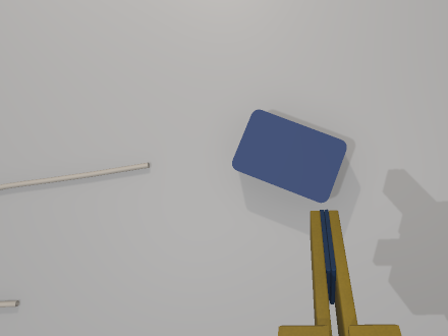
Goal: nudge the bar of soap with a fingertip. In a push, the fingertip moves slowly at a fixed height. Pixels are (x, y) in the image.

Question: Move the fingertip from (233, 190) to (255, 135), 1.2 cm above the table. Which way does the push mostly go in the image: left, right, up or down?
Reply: up

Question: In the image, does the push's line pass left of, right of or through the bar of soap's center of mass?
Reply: Left of it

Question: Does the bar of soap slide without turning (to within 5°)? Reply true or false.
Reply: false
